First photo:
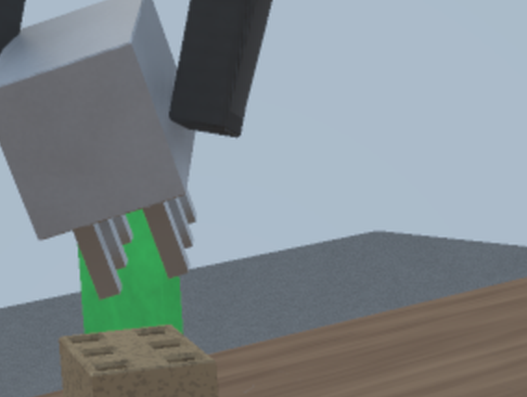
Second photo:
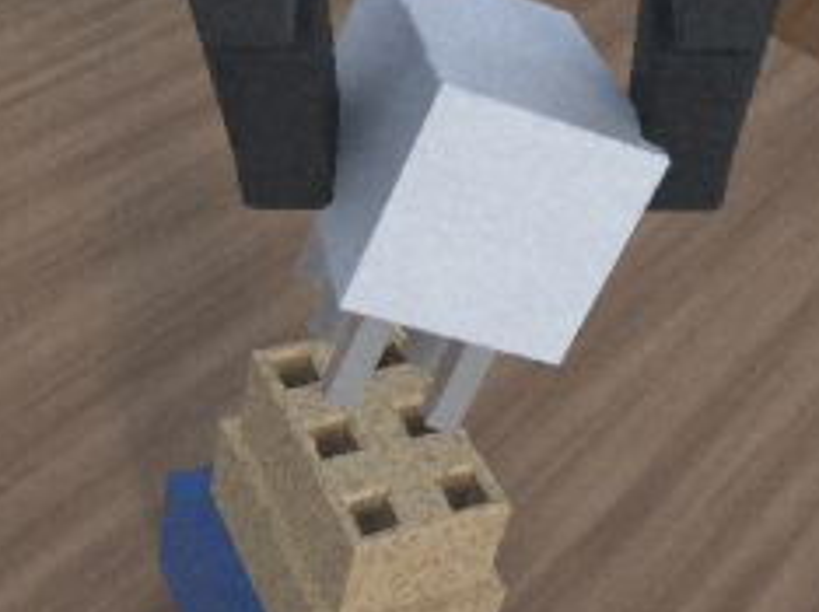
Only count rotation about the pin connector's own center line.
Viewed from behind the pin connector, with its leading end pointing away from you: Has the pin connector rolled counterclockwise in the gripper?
Yes
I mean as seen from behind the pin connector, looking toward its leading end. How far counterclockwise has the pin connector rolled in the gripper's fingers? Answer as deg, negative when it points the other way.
14
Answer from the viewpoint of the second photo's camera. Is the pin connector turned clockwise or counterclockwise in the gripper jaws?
Counterclockwise
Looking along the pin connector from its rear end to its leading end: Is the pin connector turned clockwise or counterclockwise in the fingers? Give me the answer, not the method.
Counterclockwise
